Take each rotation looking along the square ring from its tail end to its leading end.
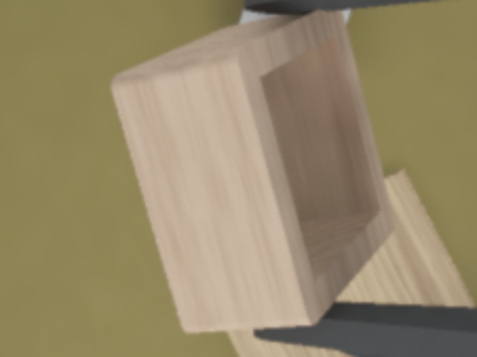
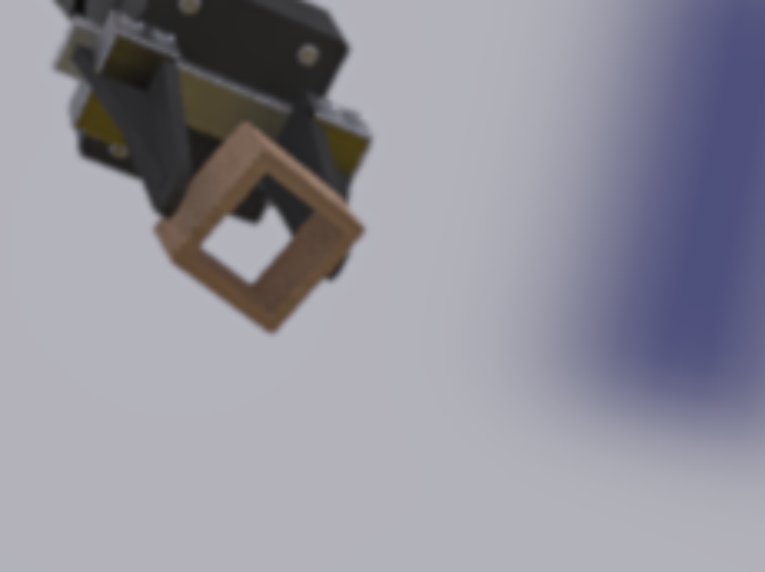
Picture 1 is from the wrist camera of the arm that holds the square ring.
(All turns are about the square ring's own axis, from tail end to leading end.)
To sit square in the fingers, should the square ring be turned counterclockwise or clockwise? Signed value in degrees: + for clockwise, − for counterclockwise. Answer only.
16
